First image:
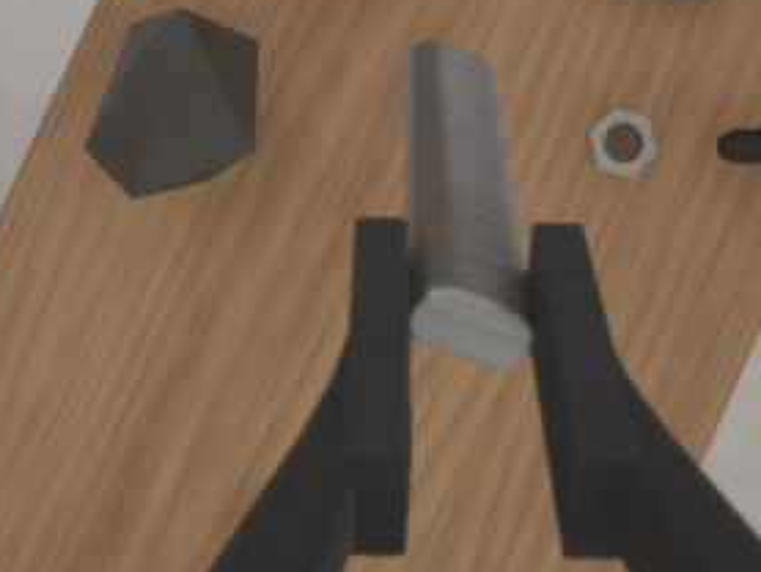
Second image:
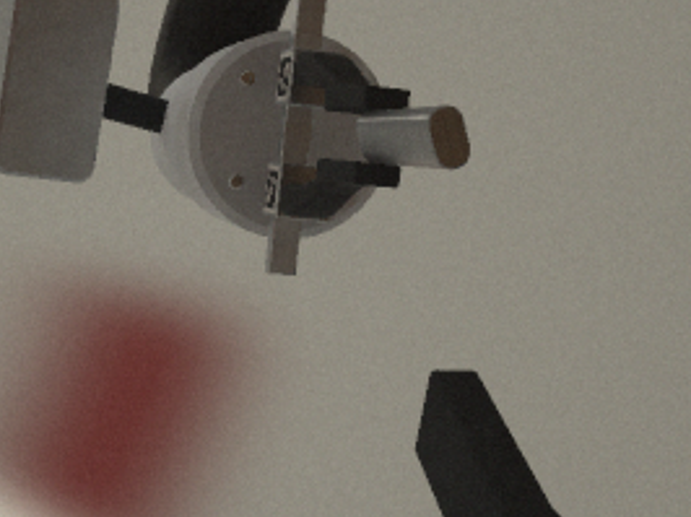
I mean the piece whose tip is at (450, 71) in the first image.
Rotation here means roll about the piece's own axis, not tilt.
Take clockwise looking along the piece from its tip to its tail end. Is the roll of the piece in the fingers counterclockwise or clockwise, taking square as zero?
counterclockwise
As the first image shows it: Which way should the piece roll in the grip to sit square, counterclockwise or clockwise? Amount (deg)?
21° counterclockwise
